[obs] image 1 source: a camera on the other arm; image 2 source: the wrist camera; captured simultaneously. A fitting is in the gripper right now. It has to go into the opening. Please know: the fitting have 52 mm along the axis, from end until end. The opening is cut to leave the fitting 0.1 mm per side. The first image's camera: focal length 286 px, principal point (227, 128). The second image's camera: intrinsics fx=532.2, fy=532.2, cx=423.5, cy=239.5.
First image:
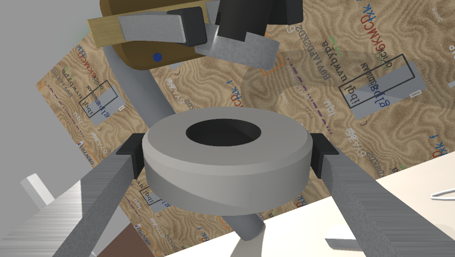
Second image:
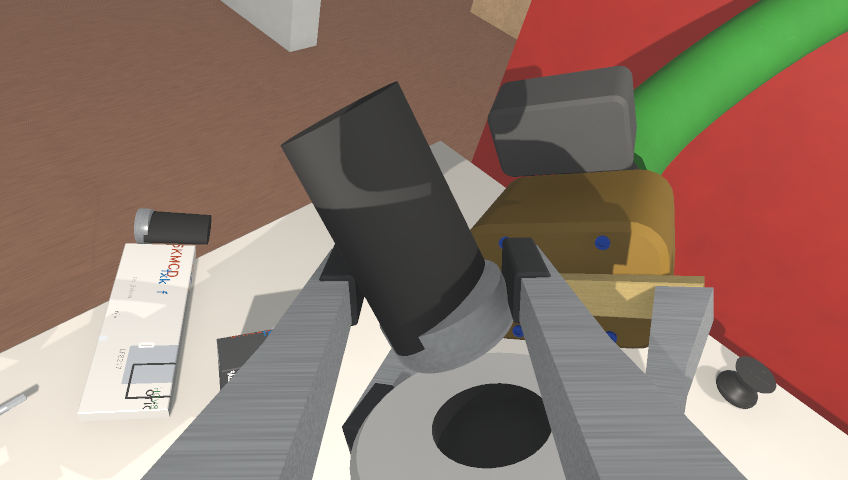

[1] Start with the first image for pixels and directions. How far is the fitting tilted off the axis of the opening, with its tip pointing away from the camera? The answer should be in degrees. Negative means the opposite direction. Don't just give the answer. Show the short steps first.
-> If it were straight, the fitting would be seen about 82° from end-on
It's seen about 89° from end-on
Its tail end leans 89 - 82 = 7° further from the camera, so its tip points nearer to the camera
Final answer: -7
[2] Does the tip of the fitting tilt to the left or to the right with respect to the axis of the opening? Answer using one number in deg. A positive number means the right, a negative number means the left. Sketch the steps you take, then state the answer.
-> Tip at (233, 61)
10 mm back along its center line: (240, 32)
If it were straight, that would be at (233, 31)
The difference has a component of 6.7 px to the right
At about 2.92 px/mm, that's 6.7 / 2.92 = 2.3 mm
Its tail end leans asin(2.3 / 10) = 13° that way, so its tip points to the left
Final answer: -13
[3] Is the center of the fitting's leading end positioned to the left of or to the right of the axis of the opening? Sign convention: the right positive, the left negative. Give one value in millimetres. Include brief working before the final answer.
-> Tip at (233, 61), opening at (223, 130)
Gap along the axis ≈ 25.7 mm
Pushed straight in, it lands at (232, 129)
Its miss has a component of 9.4 px to the right
Scale that way ≈ 2.62 px/mm
Offset = 9.4 / 2.62 = 3.6 mm
Final answer: 3.6
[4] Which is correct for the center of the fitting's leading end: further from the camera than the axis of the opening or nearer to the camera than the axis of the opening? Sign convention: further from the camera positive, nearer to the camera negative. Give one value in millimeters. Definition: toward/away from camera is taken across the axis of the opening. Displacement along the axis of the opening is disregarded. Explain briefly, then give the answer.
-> The first image: tip at (233, 61), opening at (223, 130)
The second image: tip at (456, 331), opening at (491, 421)
Let g be the gap along the axis, d the offset away from the first image's camera, and s the offset to the right in the first image
s ≈ 3.6 mm
In the first image it looks 24.5 mm out along the axis: 0.93 g + 0.37 d - 0.01 s = 24.5
In the second image it looks 19.6 mm out along the axis: 0.76 g - 0.59 d + 0.28 s = 19.6
Solving: g = 25.7 mm, d = 1.6 mm
Final answer: 1.6
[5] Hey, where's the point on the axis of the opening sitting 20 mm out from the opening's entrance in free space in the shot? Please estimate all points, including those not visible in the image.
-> (223, 78)
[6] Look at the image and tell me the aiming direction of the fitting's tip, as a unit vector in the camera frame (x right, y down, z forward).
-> [-0.23, 0.94, 0.25]
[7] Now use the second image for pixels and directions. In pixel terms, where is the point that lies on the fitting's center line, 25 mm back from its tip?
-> (407, 234)
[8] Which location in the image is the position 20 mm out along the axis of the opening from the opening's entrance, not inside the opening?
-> (478, 350)
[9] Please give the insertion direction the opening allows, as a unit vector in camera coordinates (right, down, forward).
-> [0.19, 0.92, 0.36]
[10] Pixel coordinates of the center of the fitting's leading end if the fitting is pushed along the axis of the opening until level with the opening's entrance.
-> (474, 423)
